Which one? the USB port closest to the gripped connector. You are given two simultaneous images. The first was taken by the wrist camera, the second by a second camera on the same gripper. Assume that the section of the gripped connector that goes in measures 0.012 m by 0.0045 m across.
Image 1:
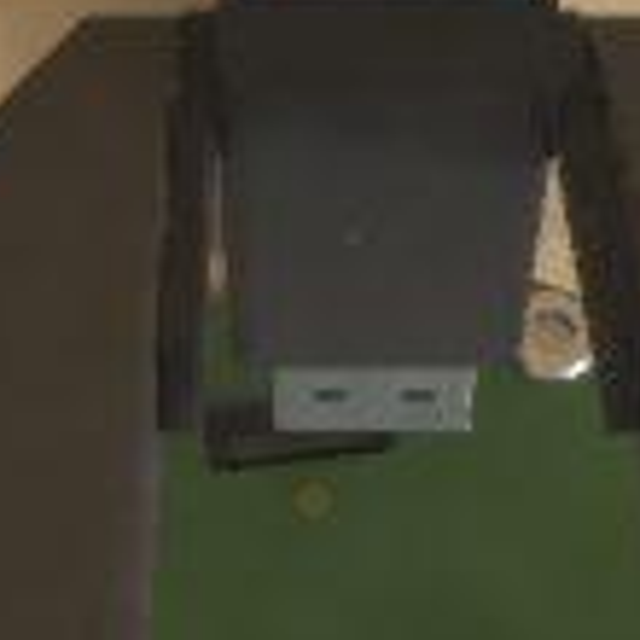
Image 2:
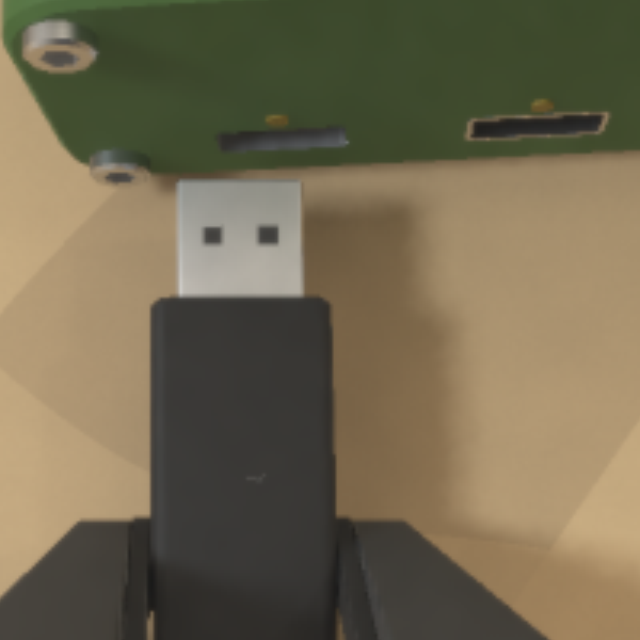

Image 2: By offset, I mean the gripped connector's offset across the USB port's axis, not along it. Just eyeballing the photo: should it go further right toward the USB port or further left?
It should go further right.

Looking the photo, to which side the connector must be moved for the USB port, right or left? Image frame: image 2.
Right

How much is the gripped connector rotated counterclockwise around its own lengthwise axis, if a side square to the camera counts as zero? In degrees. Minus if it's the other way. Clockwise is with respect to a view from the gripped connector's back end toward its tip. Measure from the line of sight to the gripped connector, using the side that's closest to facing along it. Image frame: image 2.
-2

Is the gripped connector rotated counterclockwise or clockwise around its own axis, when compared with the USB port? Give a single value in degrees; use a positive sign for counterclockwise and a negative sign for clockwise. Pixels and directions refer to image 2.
-7

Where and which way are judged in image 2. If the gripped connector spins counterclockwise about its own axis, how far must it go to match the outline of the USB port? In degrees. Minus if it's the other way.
+7

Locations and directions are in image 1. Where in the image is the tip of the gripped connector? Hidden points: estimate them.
[370, 397]

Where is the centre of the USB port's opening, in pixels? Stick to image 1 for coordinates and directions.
[302, 423]

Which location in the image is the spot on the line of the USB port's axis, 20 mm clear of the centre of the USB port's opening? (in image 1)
[301, 289]

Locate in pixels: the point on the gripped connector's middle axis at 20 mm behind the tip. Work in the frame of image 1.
[377, 256]

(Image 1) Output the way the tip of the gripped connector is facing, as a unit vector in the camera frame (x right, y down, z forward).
[0.01, 0.57, 0.82]

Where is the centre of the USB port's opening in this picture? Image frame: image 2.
[281, 139]

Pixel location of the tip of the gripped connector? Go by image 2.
[238, 186]

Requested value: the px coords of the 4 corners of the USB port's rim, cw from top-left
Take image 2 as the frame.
[214, 133], [345, 126], [346, 145], [220, 152]

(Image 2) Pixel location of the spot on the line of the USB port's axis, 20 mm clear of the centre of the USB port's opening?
[285, 336]

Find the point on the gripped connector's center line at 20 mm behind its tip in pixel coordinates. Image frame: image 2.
[241, 386]

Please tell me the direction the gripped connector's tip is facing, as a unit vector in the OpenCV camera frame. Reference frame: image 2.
[-0.01, -0.98, 0.19]

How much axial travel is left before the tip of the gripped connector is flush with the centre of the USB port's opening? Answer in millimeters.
5.0 mm

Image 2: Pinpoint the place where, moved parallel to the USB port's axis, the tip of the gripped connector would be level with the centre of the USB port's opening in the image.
[238, 138]

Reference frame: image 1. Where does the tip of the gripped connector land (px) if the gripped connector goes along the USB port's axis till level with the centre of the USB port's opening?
[369, 428]

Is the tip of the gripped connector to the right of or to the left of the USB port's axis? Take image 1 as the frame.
right

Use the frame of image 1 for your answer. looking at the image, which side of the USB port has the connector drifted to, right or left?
right
